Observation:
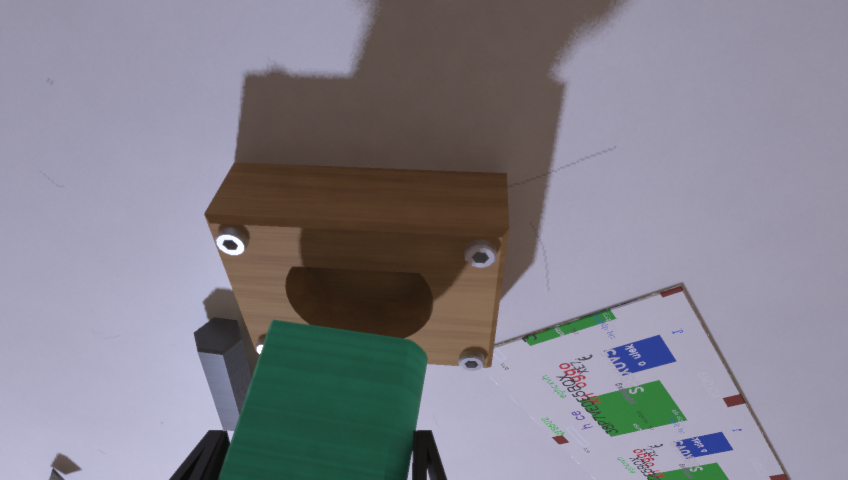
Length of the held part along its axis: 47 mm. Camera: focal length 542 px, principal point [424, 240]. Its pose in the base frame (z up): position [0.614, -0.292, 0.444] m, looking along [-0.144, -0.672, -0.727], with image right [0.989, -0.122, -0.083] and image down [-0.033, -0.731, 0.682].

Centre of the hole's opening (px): [359, 299]
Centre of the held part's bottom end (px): [348, 346]
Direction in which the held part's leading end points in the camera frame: [0.17, -0.85, 0.50]
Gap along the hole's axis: 13.5 mm
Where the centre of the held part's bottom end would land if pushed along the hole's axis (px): [359, 299]
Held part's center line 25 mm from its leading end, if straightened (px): [323, 458]

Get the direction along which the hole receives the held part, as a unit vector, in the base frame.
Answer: [0.00, 0.00, -1.00]

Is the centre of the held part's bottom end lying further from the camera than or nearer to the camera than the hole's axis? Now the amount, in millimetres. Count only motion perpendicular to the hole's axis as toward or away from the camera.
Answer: 0.0 mm

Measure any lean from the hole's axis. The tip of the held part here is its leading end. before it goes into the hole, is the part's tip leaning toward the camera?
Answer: yes

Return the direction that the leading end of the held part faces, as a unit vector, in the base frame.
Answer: [0.12, 0.26, -0.96]

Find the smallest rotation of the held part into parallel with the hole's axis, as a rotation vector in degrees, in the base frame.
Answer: [-15, 7, 0]

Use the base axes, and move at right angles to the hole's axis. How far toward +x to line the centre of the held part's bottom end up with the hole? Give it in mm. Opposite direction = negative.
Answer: 0.0

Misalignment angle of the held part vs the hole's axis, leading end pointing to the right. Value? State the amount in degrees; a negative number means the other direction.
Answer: +1
